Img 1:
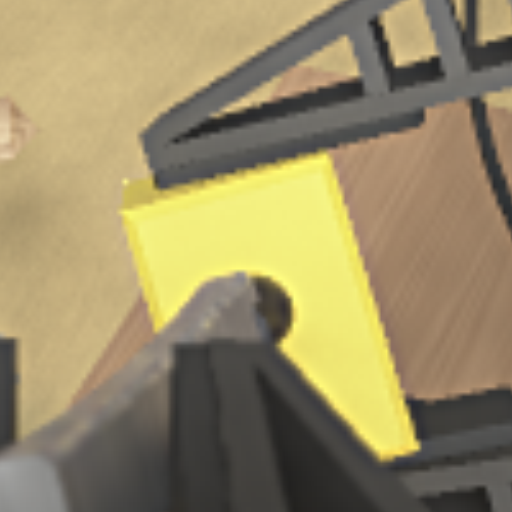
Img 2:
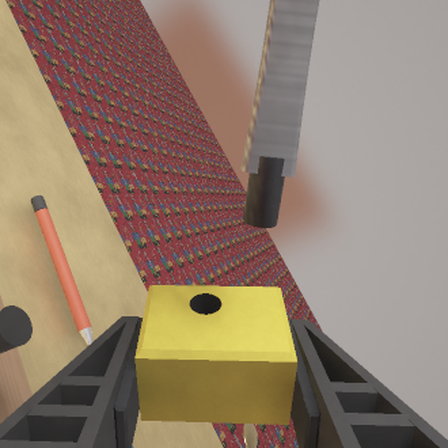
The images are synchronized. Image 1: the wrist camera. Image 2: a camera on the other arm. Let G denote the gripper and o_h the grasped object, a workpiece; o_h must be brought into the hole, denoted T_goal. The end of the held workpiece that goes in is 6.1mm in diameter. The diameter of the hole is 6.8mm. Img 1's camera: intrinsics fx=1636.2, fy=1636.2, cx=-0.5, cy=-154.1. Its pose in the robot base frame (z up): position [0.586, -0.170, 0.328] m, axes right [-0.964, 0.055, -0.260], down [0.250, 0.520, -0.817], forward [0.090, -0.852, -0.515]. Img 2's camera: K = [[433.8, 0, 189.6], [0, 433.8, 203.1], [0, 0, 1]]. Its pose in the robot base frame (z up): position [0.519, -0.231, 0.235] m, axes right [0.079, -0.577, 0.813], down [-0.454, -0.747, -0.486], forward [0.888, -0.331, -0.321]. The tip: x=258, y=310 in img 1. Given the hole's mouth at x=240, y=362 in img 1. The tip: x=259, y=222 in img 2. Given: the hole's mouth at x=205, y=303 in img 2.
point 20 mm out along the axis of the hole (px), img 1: x=250, y=426
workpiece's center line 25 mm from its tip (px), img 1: x=197, y=376
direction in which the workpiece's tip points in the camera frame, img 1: [0.32, 0.08, 0.94]
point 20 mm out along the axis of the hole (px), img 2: x=205, y=220
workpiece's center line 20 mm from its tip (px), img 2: x=277, y=109
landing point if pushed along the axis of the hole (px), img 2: x=253, y=316
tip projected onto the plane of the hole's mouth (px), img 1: x=246, y=256
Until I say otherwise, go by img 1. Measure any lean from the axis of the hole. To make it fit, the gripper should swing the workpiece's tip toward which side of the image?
Left
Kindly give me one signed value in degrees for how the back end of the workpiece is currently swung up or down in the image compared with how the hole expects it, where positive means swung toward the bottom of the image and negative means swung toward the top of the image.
-3°
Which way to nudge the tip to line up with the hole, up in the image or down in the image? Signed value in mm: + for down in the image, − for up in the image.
10.3
